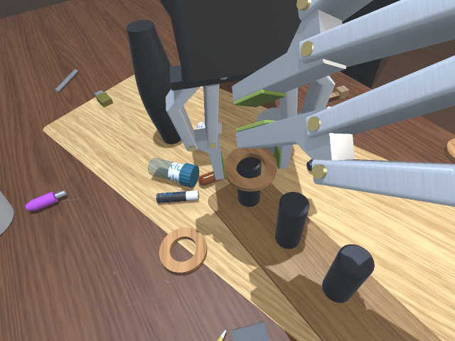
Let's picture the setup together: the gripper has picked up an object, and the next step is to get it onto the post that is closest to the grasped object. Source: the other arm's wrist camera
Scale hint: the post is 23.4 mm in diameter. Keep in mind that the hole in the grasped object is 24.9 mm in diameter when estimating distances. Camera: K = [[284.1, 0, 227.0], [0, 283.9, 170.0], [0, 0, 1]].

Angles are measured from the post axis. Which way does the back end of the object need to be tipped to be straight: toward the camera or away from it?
The back end needs to be tipped away from the camera.
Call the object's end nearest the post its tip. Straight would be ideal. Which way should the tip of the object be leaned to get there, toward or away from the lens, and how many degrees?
Toward the lens, 7°
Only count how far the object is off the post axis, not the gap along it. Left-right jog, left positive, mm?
2 mm
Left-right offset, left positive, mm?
-2 mm
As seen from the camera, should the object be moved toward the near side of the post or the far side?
far
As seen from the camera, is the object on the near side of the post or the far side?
near
